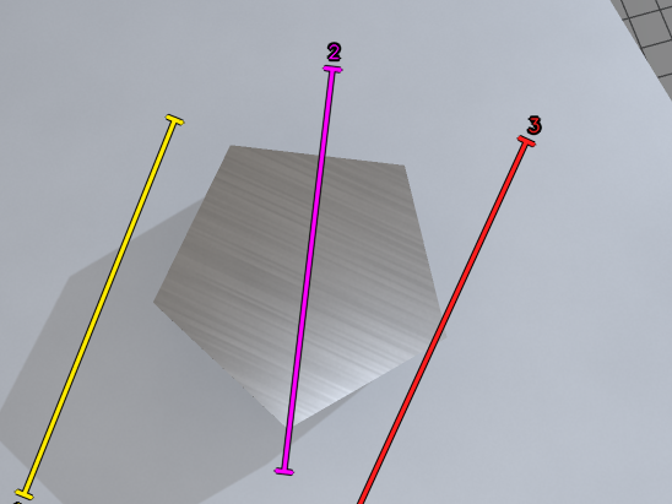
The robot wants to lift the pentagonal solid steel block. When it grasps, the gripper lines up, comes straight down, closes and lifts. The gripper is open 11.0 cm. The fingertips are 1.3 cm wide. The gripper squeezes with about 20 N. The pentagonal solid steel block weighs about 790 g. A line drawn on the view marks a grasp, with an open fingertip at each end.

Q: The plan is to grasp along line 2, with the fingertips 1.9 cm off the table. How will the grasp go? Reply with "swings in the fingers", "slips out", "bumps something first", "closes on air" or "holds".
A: holds
